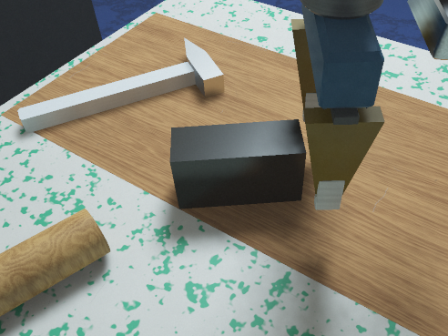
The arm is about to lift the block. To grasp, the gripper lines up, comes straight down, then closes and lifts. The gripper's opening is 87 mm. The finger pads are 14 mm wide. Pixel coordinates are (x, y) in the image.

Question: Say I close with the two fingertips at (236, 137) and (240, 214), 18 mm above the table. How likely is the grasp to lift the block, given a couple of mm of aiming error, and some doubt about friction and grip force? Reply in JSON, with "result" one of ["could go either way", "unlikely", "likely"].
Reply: {"result": "likely"}
